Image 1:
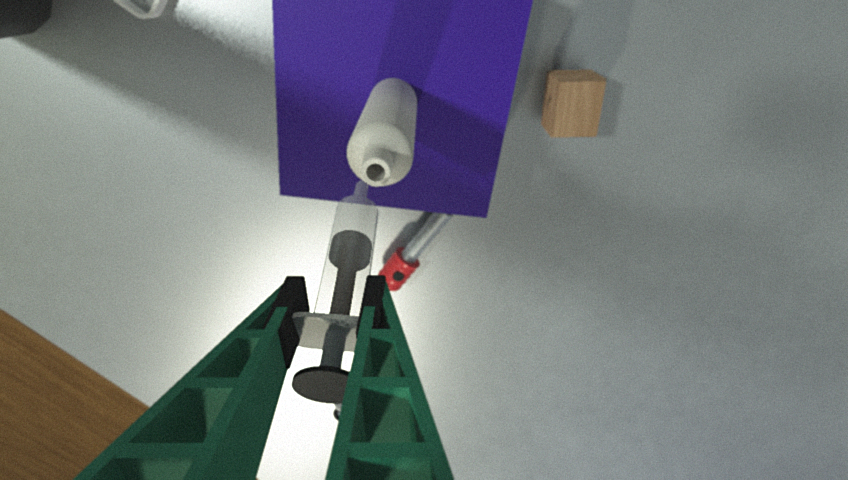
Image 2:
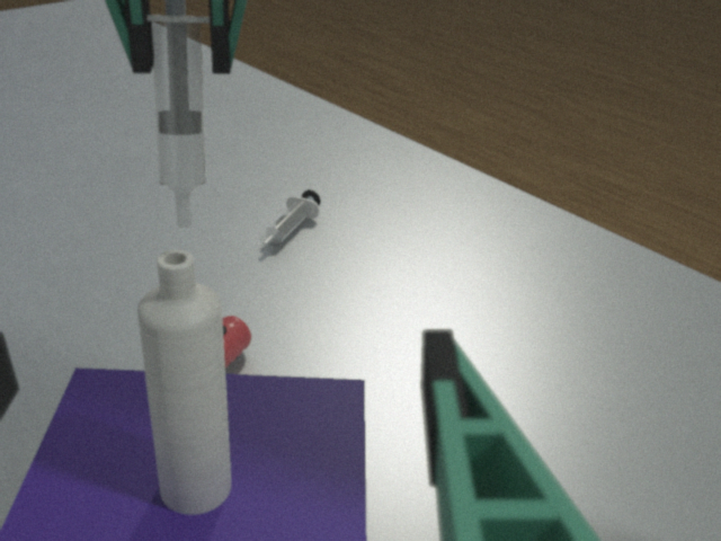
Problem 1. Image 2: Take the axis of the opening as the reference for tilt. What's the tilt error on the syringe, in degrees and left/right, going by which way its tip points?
2° left
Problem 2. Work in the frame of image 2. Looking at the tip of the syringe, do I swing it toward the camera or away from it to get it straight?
Away
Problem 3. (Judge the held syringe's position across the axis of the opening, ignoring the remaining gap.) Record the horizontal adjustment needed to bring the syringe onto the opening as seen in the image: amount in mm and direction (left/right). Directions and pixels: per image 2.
4 mm left
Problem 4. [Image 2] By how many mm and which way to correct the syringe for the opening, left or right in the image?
4 mm left
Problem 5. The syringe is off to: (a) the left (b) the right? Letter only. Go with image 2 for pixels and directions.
b
